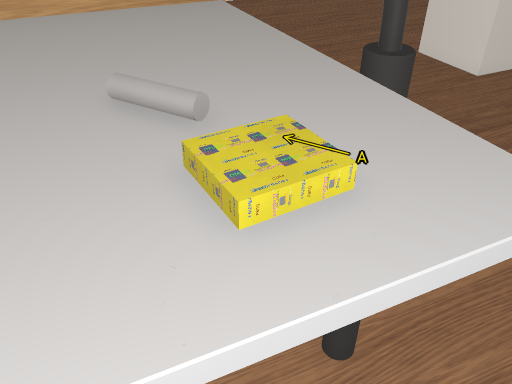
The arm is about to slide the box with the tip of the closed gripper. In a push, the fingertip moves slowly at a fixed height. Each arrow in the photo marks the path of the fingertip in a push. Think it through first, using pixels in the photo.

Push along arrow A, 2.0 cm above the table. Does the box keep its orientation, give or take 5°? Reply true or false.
Center of mass: [265, 164]
Path: [349, 153] to [284, 137]
Looking along the push, its line passes 5.6 cm right of the center of mass.
Pushing on the right turns it counterclockwise.
Answer: false
